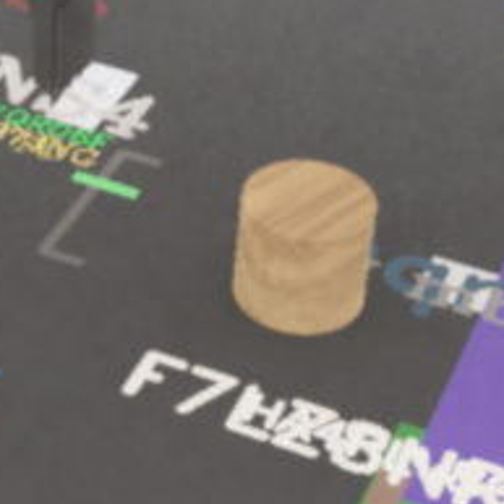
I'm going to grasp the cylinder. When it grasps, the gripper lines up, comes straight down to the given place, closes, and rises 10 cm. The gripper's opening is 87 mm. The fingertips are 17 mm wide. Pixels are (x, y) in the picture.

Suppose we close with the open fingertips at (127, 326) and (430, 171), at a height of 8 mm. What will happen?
It's held firmly, and lifts cleanly.
